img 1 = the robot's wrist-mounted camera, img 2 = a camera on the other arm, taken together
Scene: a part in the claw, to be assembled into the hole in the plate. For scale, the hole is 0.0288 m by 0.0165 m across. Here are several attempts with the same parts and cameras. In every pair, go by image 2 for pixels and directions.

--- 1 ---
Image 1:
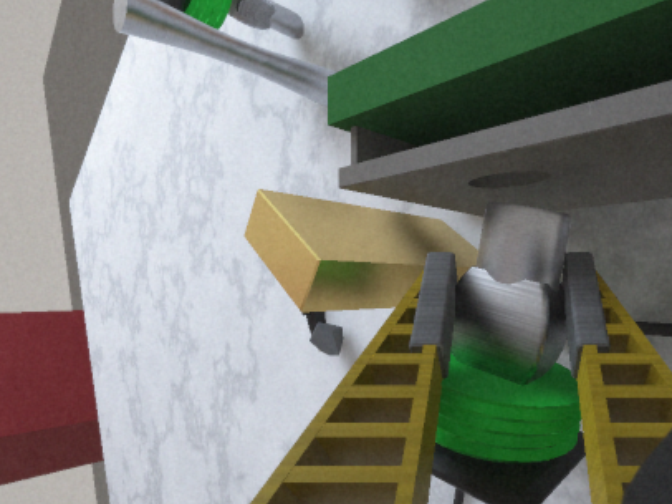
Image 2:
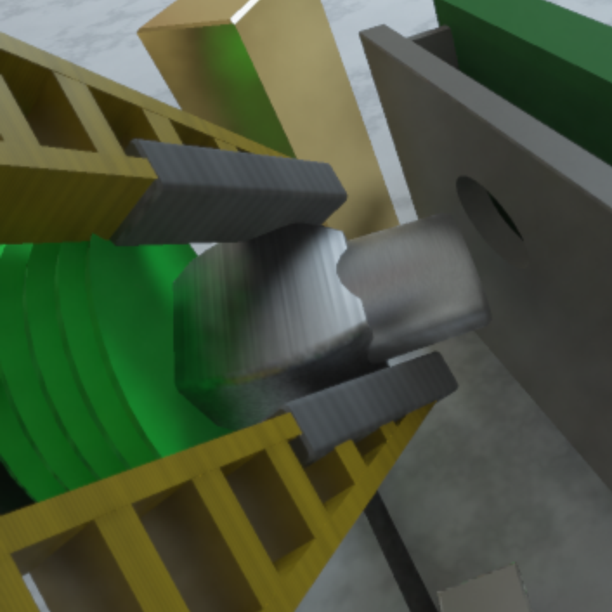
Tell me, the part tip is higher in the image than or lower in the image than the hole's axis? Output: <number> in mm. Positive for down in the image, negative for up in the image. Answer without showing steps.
6.0

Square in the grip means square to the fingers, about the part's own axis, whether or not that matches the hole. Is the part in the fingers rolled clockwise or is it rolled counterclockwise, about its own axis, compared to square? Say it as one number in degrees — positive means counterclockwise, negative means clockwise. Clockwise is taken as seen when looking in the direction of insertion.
29

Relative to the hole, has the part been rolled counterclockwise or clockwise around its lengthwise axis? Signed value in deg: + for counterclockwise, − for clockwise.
-7

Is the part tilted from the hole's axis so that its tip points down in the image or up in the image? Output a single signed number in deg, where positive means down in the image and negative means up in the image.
8

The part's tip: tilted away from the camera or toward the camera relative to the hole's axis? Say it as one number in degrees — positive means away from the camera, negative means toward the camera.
-10

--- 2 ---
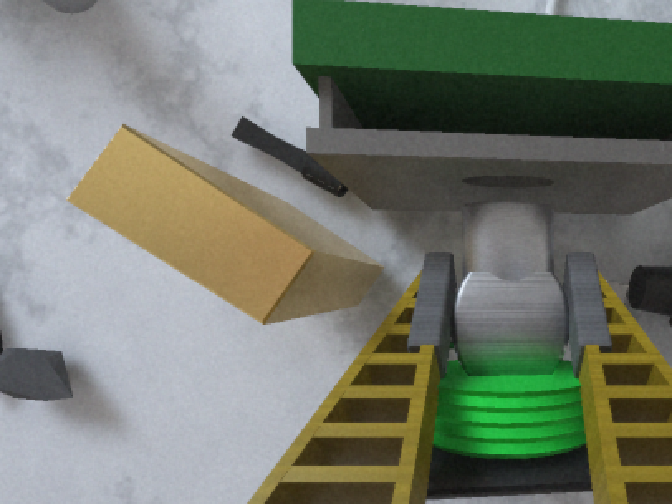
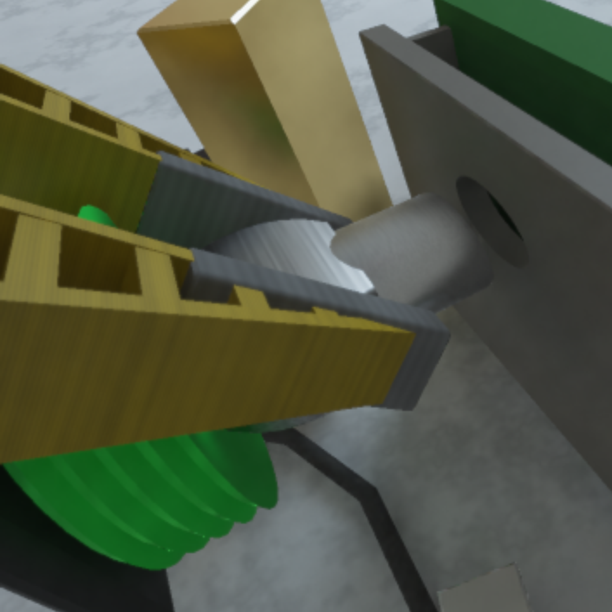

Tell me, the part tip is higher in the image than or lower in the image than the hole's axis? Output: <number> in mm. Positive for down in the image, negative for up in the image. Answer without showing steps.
0.1

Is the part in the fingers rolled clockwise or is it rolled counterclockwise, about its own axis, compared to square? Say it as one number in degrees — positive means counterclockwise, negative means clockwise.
-6

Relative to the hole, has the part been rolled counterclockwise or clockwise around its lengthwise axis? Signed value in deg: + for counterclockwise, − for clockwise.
0

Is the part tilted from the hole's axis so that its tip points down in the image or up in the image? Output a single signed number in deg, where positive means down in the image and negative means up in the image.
0

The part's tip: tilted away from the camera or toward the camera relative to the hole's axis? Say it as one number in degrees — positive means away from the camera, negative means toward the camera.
0

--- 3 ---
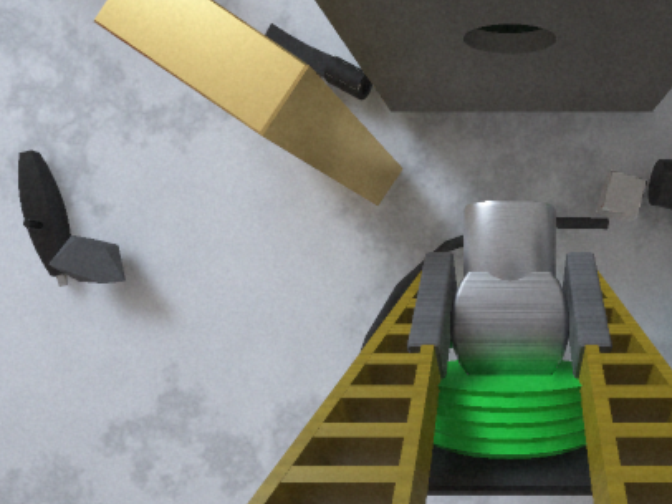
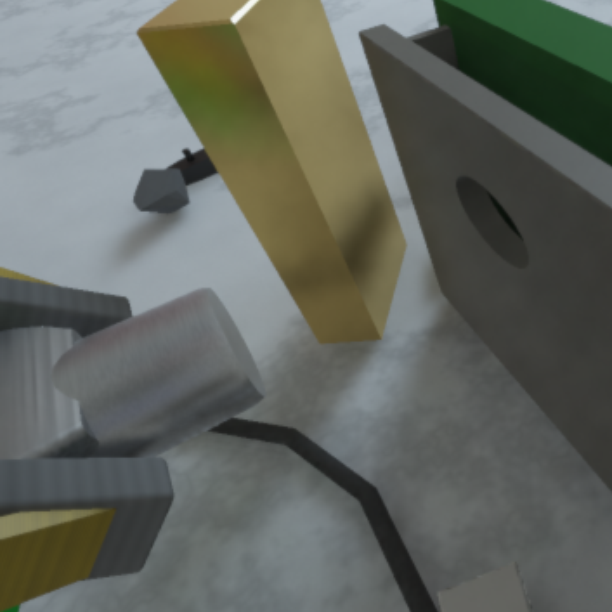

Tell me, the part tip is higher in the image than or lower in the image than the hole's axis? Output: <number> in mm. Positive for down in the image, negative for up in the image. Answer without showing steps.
0.0

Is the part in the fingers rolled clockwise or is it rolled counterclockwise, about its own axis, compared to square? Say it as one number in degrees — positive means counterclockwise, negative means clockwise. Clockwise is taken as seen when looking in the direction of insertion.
0

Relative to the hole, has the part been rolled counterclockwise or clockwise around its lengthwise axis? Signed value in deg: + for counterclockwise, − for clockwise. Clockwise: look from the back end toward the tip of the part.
0

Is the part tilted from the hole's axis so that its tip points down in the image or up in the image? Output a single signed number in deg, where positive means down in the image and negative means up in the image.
0

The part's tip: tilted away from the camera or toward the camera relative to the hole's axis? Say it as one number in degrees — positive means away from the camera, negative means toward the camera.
0

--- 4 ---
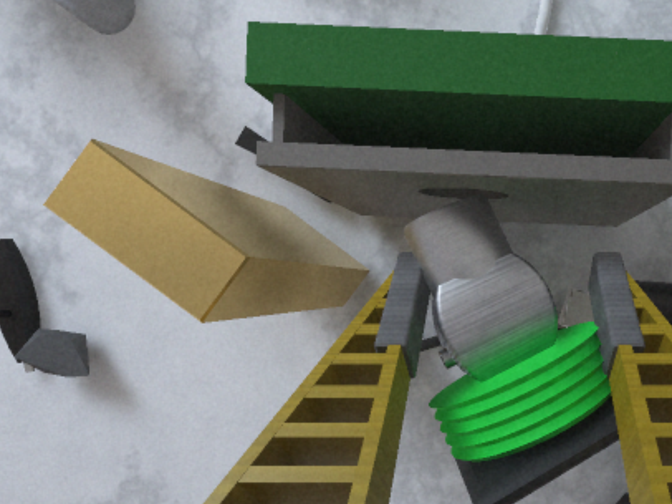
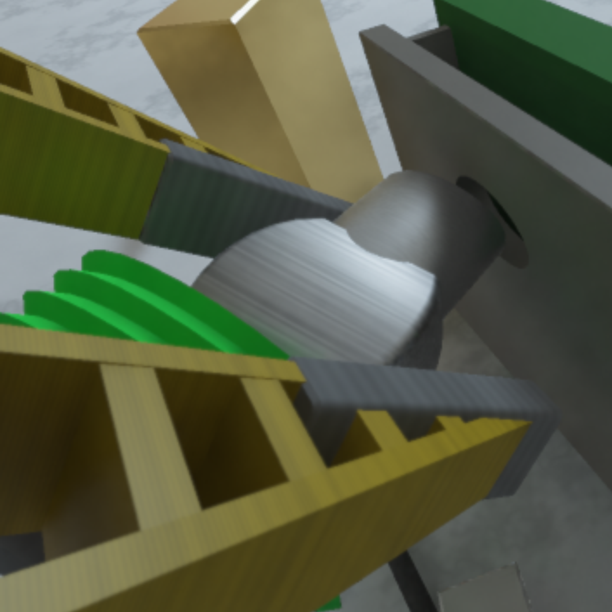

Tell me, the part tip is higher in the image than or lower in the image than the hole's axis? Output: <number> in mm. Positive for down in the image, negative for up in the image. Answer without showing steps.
-5.3

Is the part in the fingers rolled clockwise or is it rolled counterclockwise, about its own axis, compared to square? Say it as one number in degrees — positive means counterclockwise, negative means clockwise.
-14

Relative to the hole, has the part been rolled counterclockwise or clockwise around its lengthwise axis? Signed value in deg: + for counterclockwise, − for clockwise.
-14

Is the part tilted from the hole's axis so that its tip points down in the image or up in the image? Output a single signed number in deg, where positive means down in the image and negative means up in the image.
-16

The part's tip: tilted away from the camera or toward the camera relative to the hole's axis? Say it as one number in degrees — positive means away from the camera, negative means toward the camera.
23
